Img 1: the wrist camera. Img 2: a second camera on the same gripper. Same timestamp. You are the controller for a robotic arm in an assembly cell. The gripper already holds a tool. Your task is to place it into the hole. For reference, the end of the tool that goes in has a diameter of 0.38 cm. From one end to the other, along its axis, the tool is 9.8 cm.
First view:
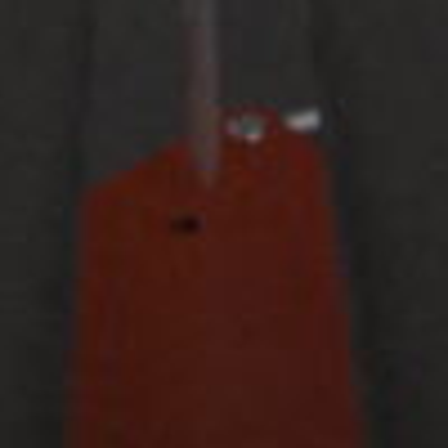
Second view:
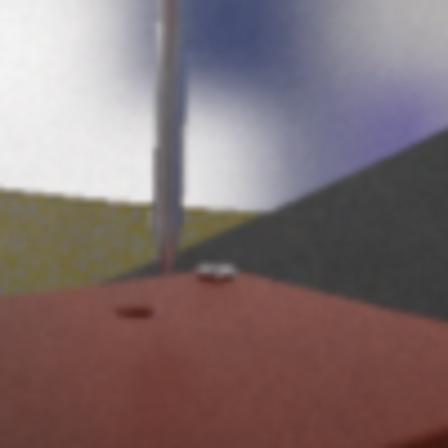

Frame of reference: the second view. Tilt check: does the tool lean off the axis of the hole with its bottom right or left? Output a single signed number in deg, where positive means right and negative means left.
-1

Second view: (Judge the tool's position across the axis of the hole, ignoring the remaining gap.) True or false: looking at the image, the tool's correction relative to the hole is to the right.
False

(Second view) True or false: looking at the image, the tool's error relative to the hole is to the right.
True

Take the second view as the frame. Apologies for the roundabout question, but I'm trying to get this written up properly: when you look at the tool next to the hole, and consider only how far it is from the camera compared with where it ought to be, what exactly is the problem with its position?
It's too far from the camera

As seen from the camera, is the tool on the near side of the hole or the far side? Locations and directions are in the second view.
far

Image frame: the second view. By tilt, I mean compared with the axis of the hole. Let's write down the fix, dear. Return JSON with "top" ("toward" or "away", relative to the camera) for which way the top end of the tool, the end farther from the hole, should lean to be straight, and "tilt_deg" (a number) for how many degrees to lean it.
{"top": "toward", "tilt_deg": 13}

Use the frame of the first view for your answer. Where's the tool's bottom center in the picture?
[207, 188]

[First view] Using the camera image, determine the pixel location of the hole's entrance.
[184, 222]

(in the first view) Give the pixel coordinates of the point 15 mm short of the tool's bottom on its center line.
[203, 96]

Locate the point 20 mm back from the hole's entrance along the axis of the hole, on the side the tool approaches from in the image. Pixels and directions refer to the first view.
[176, 122]

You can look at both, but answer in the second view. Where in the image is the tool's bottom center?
[165, 273]

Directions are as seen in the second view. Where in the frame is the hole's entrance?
[136, 312]

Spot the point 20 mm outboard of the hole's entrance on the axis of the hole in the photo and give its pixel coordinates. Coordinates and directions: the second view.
[137, 138]

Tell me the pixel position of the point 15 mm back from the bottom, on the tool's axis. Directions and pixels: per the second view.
[169, 144]

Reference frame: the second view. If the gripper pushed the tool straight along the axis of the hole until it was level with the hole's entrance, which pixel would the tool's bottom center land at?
[165, 306]

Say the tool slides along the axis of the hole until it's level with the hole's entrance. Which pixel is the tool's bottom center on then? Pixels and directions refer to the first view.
[208, 207]
